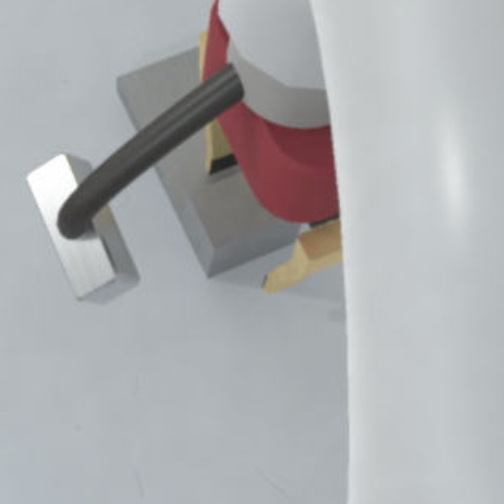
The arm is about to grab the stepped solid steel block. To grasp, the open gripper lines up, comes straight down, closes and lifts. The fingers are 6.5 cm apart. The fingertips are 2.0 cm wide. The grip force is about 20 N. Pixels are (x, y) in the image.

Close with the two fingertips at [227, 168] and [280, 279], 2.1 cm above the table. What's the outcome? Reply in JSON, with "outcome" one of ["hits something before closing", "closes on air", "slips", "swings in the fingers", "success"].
{"outcome": "success"}
